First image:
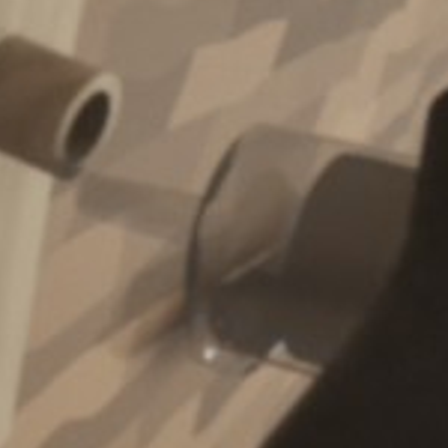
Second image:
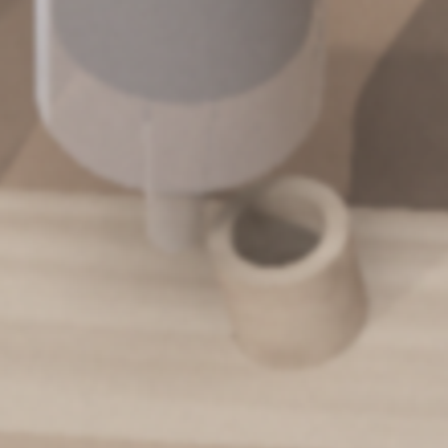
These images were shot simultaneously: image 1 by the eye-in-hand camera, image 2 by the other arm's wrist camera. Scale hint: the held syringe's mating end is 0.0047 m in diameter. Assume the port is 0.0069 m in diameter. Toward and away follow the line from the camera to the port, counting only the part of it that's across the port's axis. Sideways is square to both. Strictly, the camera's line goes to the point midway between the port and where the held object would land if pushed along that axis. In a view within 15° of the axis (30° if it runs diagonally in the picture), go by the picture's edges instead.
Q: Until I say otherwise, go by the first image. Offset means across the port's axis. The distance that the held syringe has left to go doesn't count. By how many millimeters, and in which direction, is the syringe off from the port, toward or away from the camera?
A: 5 mm away from the camera
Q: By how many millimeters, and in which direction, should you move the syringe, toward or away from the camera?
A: 5 mm toward the camera
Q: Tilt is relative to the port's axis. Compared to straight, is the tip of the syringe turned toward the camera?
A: No
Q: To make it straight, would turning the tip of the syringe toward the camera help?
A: Yes
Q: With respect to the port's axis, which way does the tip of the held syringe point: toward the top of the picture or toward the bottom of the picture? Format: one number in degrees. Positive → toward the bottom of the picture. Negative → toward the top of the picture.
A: 8.6
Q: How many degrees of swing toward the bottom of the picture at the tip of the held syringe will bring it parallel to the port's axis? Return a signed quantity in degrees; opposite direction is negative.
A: -8.6
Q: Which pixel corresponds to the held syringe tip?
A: (87, 193)
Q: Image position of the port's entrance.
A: (88, 127)
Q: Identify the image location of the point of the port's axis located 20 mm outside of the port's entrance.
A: (290, 215)
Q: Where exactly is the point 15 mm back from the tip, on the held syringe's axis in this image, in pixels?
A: (234, 231)
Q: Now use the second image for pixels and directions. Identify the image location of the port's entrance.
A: (278, 230)
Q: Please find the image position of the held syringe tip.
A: (175, 231)
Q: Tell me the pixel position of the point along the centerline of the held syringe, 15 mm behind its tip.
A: (180, 91)
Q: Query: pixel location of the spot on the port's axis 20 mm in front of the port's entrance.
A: (229, 40)
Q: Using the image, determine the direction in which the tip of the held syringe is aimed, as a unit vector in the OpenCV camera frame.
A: [-0.14, 0.70, 0.70]
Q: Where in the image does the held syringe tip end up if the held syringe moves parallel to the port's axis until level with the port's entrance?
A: (176, 235)
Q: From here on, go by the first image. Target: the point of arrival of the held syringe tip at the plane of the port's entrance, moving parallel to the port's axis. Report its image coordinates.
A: (82, 191)
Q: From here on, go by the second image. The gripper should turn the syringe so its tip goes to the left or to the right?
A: So the tip goes to the right.
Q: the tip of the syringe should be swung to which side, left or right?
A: right
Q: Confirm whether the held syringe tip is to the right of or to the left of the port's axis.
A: Left
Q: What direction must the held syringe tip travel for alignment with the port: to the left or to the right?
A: Right
